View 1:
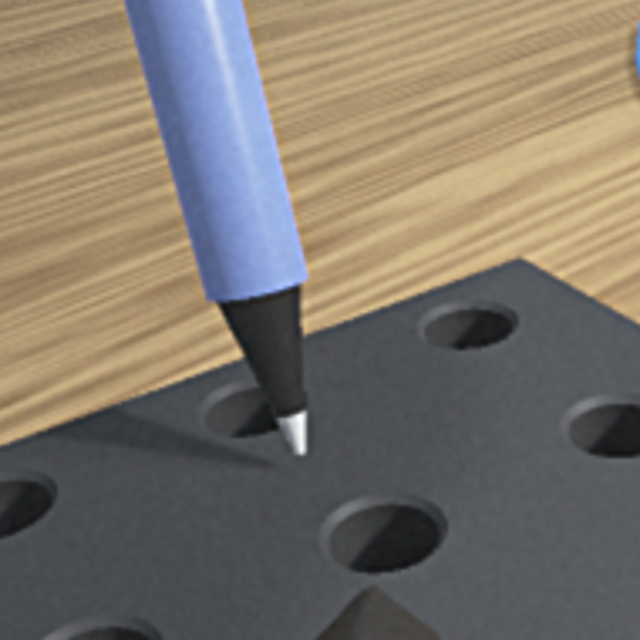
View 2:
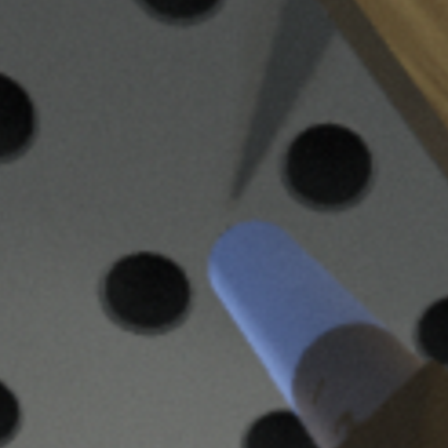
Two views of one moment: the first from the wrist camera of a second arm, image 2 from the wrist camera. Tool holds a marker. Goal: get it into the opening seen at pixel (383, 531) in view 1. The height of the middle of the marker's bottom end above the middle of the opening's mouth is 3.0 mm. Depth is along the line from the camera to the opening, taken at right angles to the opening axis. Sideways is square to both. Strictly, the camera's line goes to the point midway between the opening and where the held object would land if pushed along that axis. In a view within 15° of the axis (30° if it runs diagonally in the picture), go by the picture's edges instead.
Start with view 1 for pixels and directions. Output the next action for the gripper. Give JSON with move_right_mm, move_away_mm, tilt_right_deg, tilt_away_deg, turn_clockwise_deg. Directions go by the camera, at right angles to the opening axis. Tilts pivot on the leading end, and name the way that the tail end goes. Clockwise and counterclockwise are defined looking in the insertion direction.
{"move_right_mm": 9.4, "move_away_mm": -17.4, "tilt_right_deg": 4, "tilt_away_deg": -18, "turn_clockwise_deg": 0}
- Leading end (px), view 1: [300, 453]
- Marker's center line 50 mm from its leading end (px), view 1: [204, 85]
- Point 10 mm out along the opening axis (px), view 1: [374, 470]
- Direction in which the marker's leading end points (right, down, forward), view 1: [0.19, 0.91, 0.37]
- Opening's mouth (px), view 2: [146, 293]
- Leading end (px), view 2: [225, 231]
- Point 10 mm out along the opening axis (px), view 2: [137, 317]
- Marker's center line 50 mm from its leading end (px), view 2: [295, 313]
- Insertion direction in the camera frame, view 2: [-0.09, -0.38, 0.92]
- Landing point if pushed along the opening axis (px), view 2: [227, 224]
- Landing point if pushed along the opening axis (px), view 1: [303, 470]

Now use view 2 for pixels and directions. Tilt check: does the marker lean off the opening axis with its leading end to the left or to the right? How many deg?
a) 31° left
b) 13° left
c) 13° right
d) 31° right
b

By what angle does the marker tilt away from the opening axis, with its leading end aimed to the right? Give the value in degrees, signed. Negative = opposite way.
-13
